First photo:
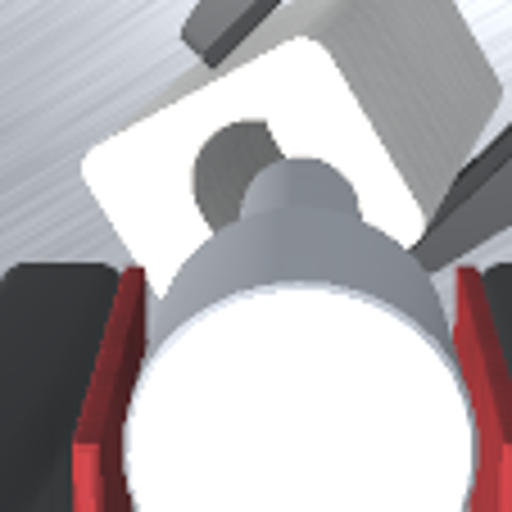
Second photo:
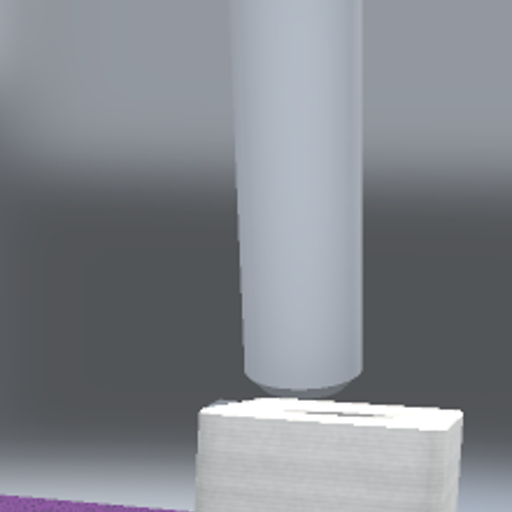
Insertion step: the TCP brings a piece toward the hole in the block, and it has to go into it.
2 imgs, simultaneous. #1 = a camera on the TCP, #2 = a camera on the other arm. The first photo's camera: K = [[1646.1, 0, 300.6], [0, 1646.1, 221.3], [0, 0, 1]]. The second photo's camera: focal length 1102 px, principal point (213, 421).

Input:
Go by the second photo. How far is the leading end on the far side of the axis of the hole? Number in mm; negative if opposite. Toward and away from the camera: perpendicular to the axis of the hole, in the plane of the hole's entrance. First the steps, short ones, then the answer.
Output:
The second photo: leading end at (303, 383), hole at (339, 411)
The first photo: leading end at (301, 211), hole at (259, 192)
Let g be the gap along the axis, d the offset away from the second photo's camera, and s the offset to the right in the second photo
s ≈ -4.3 mm
In the second photo it looks 2.9 mm out along the axis: 1.0 g + 0.06 d = 2.9
In the first photo it looks -1.4 mm out along the axis: 0.47 g + 0.87 d - 0.15 s = -1.4
Solving: g = 3.1 mm, d = -4.0 mm
So: -4.0

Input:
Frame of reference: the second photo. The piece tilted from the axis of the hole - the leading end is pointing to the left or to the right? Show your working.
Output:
Leading end at (303, 383)
30 mm back along its center line: (297, 114)
If it were straight, that would be at (318, 117)
The difference has a component of 19.2 px to the left
At about 9.27 px/mm, that's 19.2 / 9.27 = 2.1 mm
Its back end leans asin(2.1 / 30) = 4° that way, so its leading end points to the right
So: right

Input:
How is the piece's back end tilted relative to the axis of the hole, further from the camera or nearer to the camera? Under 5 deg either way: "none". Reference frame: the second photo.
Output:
nearer
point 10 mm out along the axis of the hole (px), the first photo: (231, 224)
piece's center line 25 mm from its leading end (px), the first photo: (301, 269)
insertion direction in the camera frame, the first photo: [0.29, -0.37, 0.88]
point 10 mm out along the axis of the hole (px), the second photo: (344, 326)
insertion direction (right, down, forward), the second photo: [-0.05, 1.00, 0.08]
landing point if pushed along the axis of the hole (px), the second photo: (302, 411)
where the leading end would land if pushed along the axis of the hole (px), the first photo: (309, 201)
